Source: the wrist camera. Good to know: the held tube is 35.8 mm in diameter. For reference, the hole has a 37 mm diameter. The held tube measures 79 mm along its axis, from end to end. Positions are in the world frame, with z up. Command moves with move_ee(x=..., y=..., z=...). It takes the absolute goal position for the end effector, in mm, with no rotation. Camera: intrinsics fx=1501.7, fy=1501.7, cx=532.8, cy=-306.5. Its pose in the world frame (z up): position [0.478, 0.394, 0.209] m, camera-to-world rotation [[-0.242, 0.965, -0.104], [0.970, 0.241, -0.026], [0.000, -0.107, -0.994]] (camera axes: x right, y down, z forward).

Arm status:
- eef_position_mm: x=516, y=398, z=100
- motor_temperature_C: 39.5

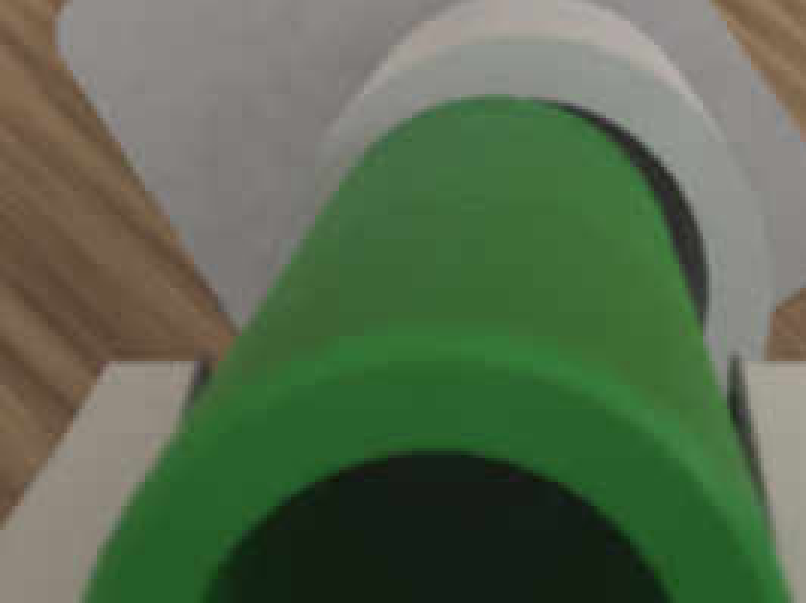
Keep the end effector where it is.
move_ee(x=516, y=398, z=100)
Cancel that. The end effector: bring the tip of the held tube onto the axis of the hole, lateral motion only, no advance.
move_ee(x=516, y=401, z=100)
